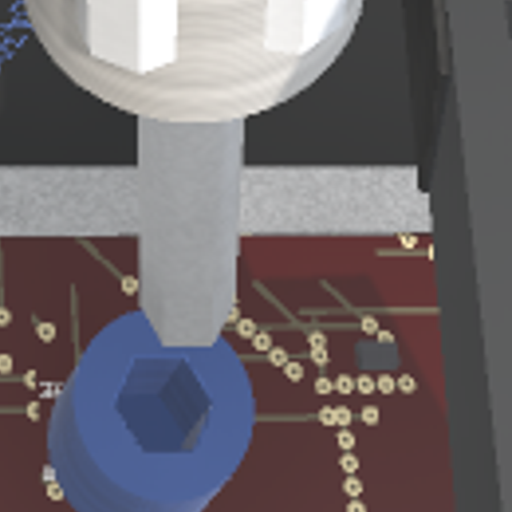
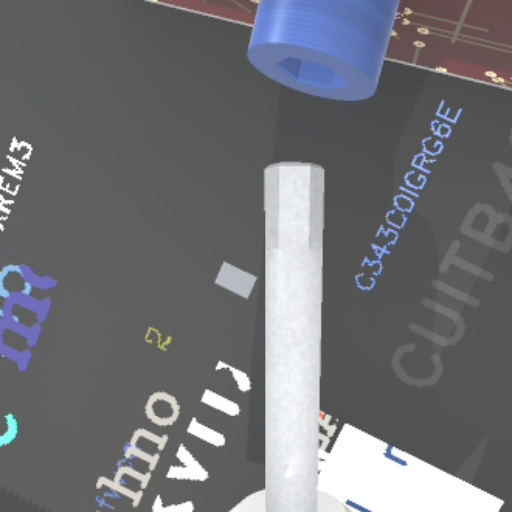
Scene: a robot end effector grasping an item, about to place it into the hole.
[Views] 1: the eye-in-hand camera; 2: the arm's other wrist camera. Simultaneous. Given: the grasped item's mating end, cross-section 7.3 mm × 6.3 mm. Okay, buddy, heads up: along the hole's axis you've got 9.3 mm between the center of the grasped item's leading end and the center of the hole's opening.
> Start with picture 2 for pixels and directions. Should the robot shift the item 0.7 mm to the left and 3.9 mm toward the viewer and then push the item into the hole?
No. Tilt the item's rear end 14° to the left and 2° toward the viewer, pivoting on its tip. Twist it 7° anticlockwise, as seen from its rear end. Then make that move, and push it straight in.
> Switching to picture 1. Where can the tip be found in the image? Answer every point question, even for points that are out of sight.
[187, 308]
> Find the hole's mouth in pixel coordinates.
[164, 402]
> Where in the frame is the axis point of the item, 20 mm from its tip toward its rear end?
[189, 187]
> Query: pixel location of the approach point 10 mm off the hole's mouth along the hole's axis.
[196, 357]
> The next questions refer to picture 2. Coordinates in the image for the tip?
[294, 165]
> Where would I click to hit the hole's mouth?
[311, 74]
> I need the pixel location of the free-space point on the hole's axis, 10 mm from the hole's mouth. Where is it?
[288, 164]
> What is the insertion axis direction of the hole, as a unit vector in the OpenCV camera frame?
[0.26, -0.95, -0.18]
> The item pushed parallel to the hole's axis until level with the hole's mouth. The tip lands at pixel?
[314, 86]
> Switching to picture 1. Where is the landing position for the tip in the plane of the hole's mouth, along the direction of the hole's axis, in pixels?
[158, 351]
